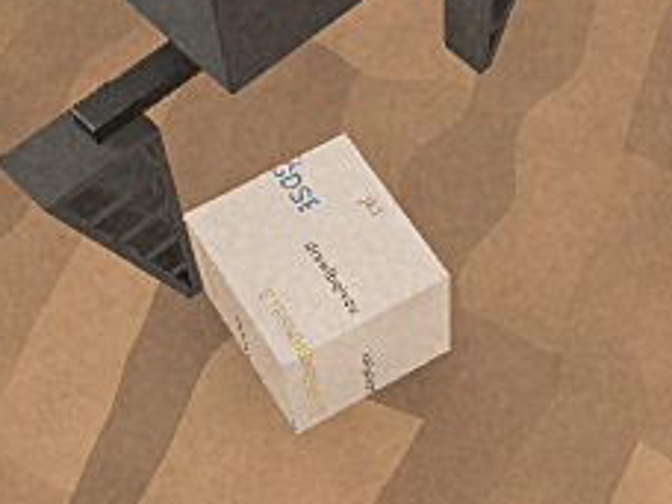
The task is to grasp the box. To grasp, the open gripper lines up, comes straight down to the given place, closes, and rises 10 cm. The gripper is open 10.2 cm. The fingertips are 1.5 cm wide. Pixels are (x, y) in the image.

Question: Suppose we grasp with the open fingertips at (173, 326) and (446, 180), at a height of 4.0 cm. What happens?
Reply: It's held firmly, and lifts cleanly.
